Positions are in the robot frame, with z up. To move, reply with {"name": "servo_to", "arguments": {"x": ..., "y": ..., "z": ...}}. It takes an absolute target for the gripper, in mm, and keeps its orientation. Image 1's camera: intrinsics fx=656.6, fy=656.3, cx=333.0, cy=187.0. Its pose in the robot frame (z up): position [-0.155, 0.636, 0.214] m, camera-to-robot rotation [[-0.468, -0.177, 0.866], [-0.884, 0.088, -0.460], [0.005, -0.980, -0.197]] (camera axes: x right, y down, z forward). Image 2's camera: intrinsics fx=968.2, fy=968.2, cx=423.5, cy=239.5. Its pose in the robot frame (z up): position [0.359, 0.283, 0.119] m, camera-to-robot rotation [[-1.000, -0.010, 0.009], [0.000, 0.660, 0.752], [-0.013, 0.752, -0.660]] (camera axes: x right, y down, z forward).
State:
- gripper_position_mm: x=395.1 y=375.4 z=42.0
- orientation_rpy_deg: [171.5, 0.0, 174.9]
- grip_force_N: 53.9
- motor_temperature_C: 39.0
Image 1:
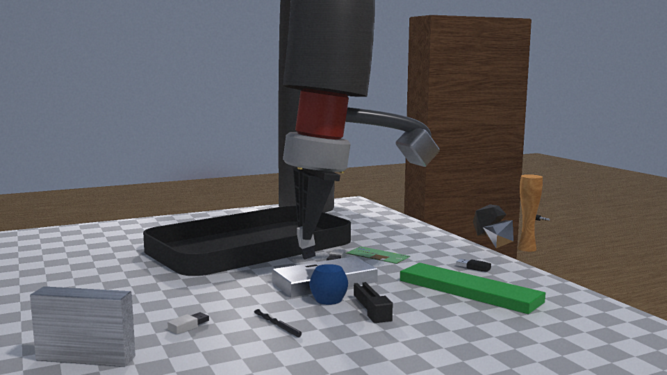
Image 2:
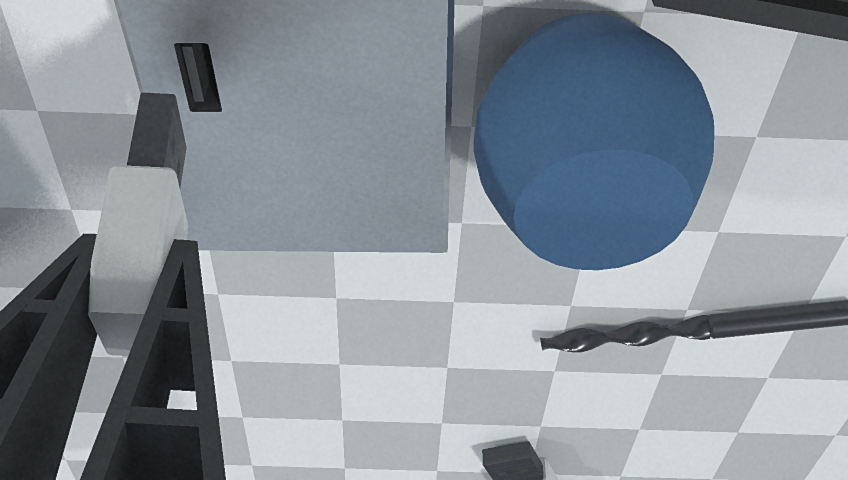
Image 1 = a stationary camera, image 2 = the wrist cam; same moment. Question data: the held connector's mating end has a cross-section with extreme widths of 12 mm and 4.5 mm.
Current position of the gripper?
x=395.1 y=375.4 z=42.0
